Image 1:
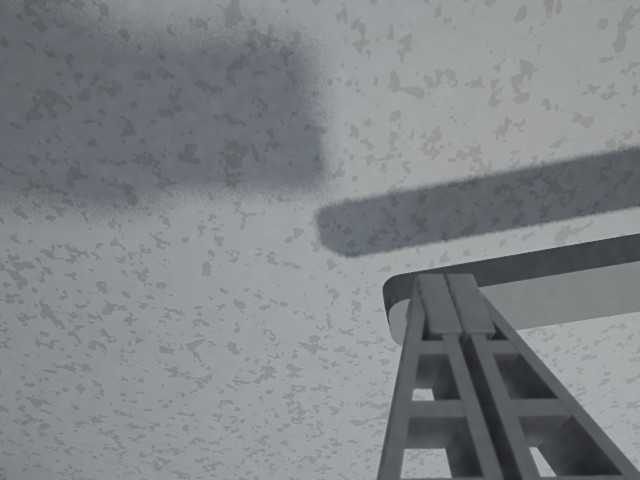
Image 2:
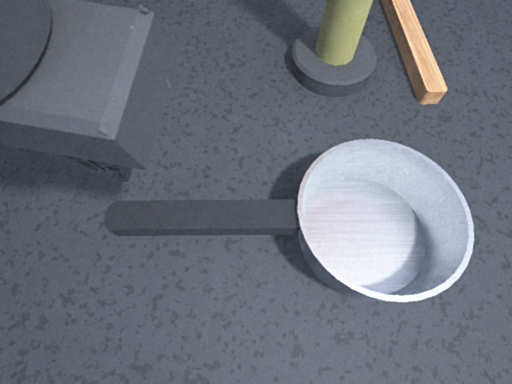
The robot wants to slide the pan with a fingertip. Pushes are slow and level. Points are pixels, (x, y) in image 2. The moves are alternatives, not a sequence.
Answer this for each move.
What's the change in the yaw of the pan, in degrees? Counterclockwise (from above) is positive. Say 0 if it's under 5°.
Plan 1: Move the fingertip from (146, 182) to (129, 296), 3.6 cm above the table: 26
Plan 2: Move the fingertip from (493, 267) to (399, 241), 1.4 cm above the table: 0
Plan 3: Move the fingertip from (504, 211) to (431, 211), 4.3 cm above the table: 0
